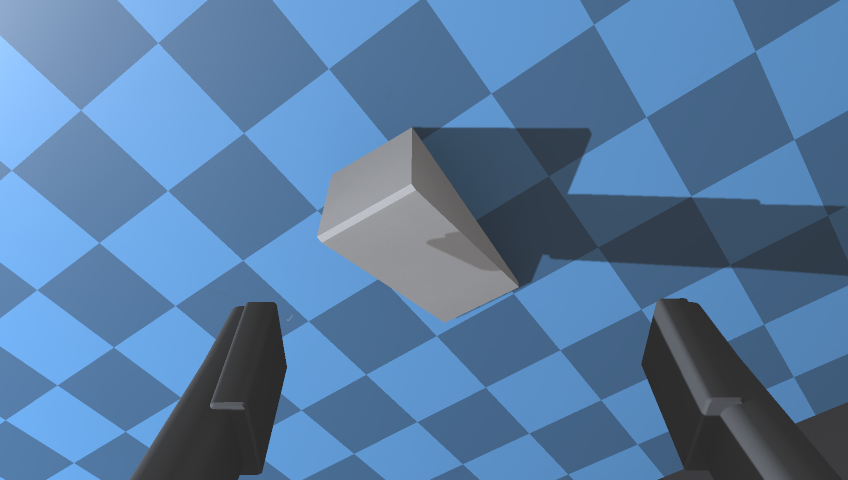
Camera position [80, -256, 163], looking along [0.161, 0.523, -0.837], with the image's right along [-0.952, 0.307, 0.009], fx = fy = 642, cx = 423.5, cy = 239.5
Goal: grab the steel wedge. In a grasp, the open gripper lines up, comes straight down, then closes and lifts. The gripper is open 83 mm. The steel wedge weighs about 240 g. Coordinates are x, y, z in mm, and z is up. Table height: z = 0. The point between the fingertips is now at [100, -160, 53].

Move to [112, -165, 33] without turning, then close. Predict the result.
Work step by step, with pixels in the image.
Open fingertips: [246, 281] and [576, 278]
Their height above the table: 33 mm
Way in: clear.
Between the pads: nothing. They close 2 mm short of it.
Answer: The fingers miss it, and close on air.

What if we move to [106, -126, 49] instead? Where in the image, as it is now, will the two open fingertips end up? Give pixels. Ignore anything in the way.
[320, 427] and [637, 423]

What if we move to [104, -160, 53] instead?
[267, 339] and [631, 336]

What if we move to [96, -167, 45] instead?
[292, 286] and [653, 283]

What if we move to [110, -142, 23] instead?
[294, 319] and [588, 317]

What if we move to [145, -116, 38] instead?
[214, 446] and [498, 443]

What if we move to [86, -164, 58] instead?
[331, 322] and [720, 318]

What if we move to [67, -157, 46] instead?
[427, 292] and [789, 289]

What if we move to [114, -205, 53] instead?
[120, 186] and [548, 182]
